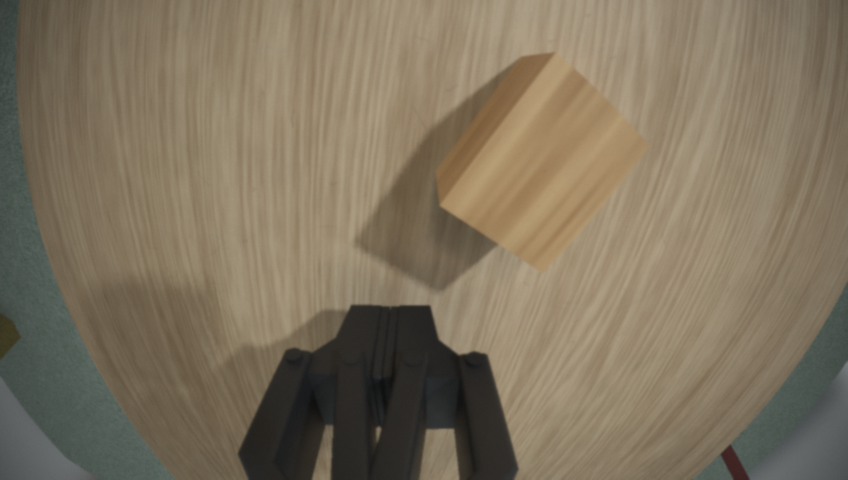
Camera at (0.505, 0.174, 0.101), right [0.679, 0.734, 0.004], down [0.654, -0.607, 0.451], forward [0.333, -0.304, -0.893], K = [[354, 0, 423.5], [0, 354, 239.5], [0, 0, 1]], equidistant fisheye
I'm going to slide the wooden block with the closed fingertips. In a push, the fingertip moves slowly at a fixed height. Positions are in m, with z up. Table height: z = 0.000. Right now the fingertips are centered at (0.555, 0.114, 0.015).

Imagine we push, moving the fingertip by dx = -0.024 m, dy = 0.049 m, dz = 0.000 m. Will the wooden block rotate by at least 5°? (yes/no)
yes

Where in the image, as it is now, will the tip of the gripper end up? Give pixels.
(462, 180)

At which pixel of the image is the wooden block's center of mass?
(535, 157)

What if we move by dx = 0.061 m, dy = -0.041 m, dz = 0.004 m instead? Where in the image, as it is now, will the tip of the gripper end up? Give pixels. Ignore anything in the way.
(426, 453)
